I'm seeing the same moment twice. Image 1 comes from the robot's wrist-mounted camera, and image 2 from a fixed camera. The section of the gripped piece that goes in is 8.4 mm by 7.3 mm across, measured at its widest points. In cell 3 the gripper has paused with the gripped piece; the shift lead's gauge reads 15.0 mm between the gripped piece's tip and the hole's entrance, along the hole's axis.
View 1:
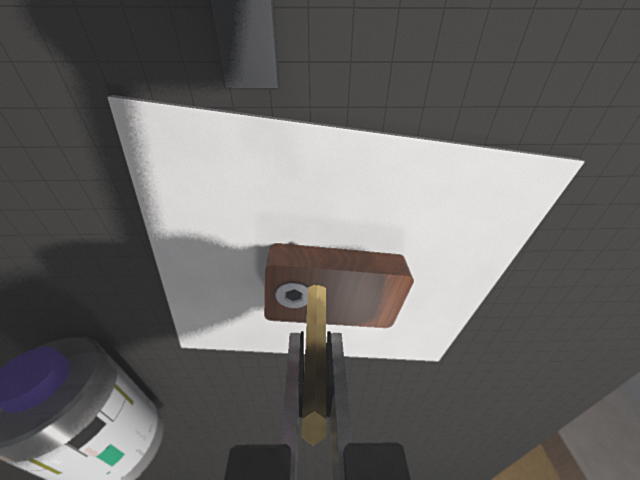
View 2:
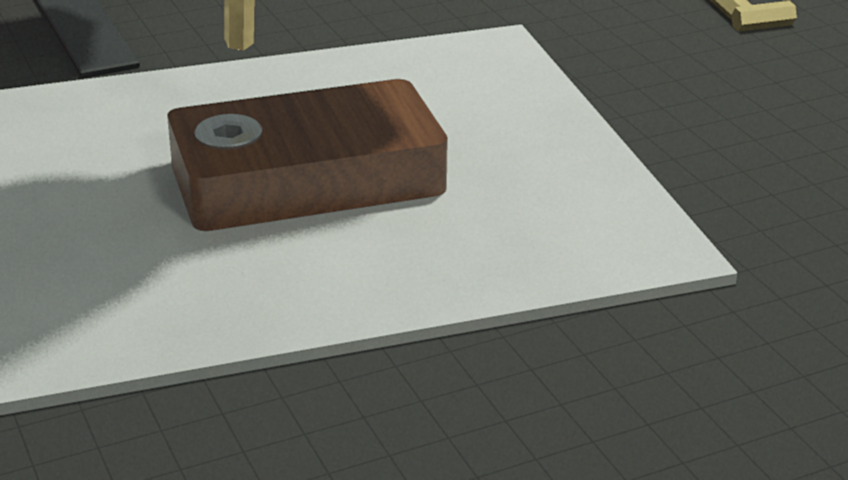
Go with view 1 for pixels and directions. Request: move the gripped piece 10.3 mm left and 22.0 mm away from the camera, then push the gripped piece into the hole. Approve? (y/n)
No. Tilt the gripped piece's rear end 17° towards the camera, pivoting on its leading end. Twist it 6° clockwise, as seen from its rear end. Then make that move, and slide it straight in.
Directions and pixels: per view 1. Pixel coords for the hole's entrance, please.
[293, 296]
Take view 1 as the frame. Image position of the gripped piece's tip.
[316, 288]
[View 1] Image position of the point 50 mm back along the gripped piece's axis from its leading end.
[313, 439]
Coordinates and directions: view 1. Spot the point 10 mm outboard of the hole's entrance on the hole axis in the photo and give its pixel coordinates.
[292, 312]
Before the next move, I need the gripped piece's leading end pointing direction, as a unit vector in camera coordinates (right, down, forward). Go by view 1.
[0.01, -0.80, 0.59]
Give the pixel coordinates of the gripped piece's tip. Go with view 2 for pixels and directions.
[238, 42]
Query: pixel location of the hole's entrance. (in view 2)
[228, 129]
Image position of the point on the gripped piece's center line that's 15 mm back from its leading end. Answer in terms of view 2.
[239, 1]
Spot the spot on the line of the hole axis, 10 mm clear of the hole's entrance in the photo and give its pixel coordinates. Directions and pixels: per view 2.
[226, 96]
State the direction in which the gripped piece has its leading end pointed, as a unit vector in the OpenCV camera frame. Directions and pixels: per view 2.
[-0.10, 0.66, 0.75]
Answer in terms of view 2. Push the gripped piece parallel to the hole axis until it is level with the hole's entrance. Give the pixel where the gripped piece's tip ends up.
[241, 89]
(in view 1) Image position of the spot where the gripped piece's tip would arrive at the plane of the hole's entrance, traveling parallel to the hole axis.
[316, 264]
